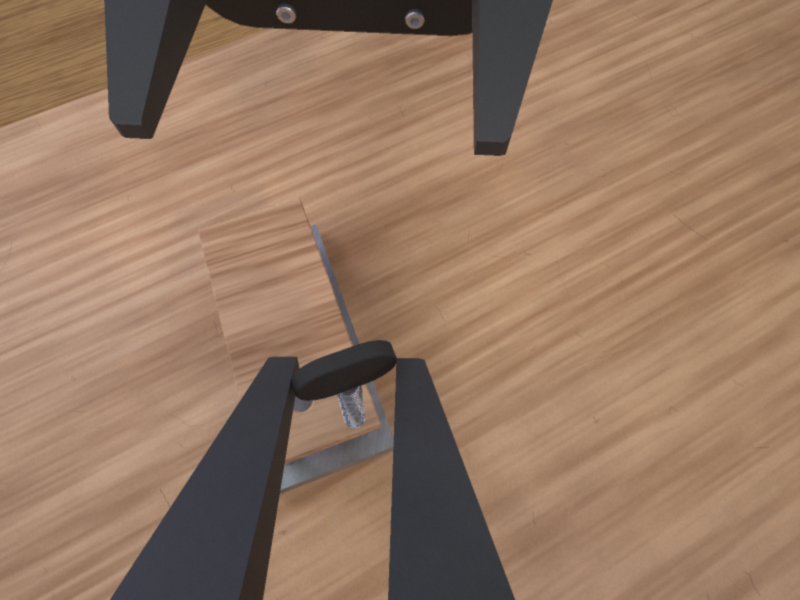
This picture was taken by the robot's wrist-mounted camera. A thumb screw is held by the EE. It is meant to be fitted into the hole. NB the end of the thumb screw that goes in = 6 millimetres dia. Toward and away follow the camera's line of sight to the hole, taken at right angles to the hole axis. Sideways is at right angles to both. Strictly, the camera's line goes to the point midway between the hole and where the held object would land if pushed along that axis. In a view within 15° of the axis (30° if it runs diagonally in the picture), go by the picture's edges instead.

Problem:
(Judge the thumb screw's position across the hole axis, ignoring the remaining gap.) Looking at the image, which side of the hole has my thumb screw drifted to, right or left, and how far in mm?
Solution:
Right, 10.4 mm

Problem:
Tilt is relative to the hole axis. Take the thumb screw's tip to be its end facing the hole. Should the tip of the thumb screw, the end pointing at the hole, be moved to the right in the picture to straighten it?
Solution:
Yes

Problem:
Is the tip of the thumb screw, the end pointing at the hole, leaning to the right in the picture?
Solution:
No

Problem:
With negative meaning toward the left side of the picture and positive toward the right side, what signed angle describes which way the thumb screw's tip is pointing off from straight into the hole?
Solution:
-3°

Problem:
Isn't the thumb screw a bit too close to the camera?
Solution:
Yes

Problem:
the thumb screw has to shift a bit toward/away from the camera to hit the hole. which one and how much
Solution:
away, 14.2 mm
